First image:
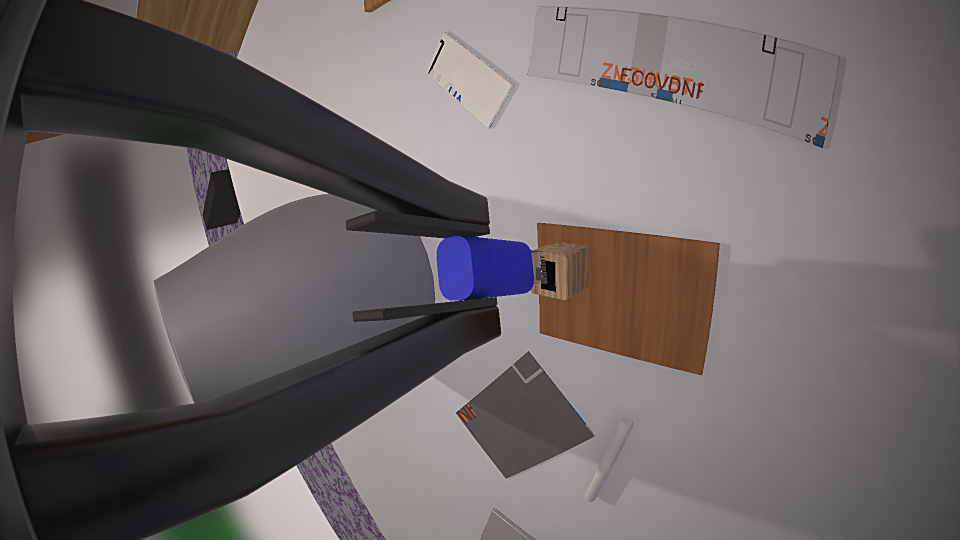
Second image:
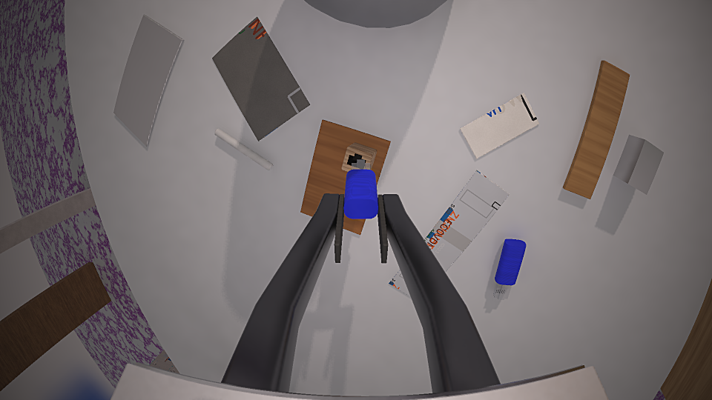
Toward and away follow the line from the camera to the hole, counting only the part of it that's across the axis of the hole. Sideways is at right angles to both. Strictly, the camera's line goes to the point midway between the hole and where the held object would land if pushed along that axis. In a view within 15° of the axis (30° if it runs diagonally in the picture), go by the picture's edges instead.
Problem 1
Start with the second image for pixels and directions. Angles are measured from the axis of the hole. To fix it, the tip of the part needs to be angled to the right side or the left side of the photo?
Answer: It needs to be angled to the right side.
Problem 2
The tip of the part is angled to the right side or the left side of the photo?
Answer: It is angled to the left side.
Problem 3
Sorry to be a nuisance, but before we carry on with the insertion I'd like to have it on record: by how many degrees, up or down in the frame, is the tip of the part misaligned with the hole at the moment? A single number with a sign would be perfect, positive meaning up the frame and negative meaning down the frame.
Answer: +10.8°
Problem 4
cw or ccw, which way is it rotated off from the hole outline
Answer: ccw
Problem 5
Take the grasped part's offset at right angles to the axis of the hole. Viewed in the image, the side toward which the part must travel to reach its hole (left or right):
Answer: Left
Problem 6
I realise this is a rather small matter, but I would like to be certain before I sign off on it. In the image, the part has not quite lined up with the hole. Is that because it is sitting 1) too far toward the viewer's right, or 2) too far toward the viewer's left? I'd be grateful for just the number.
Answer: 1
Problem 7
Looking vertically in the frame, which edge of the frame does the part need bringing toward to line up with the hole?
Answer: The top edge
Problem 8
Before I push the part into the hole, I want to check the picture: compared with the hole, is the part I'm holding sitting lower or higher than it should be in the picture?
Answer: lower
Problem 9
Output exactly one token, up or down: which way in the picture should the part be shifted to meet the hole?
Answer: up
